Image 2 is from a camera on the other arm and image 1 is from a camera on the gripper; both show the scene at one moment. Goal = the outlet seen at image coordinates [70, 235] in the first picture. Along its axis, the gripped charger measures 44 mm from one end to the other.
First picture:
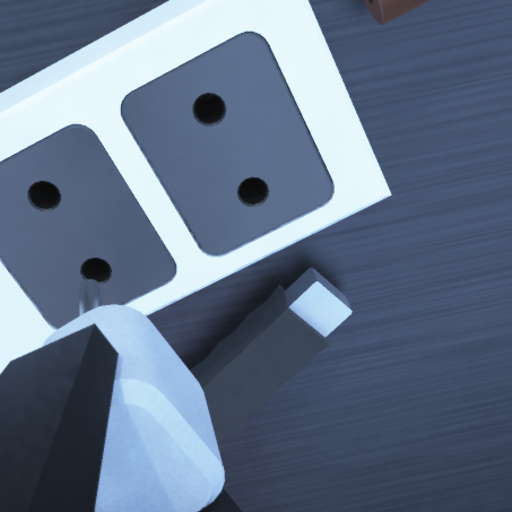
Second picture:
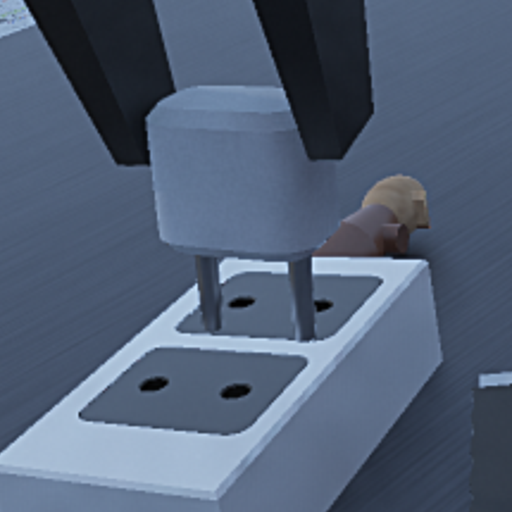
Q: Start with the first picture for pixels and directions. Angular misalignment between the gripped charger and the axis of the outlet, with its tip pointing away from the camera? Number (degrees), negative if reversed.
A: -0.6
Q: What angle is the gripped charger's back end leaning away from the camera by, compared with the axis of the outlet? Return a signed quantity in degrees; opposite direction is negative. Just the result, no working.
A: 0.6
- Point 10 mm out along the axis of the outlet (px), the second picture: (182, 342)
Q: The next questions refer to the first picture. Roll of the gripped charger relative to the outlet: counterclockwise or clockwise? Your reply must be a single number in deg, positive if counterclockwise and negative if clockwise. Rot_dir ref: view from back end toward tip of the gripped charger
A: 2.6
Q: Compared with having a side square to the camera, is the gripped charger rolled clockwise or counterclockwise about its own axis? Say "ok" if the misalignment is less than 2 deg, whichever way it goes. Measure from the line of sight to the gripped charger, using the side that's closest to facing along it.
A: Counterclockwise
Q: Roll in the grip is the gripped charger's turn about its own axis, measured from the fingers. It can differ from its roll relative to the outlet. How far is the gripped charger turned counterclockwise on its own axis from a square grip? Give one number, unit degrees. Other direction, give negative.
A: 0.5
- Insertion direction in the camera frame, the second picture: [0.18, 0.86, 0.47]
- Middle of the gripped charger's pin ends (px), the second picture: (258, 333)
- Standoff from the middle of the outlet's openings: 12.0 mm
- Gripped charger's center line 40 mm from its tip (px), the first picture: (133, 454)
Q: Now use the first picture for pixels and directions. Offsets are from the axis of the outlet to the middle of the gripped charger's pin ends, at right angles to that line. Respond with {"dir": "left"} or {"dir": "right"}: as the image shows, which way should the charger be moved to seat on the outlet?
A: {"dir": "left"}
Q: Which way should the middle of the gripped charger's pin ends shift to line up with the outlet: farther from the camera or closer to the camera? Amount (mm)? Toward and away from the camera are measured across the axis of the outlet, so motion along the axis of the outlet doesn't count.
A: Closer, 11.5 mm
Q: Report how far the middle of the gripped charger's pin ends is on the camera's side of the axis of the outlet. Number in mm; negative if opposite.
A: -11.5
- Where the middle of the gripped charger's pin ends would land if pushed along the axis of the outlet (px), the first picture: (120, 293)
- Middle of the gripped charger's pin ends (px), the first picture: (117, 321)
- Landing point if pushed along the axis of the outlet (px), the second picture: (270, 389)
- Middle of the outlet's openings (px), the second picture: (194, 387)
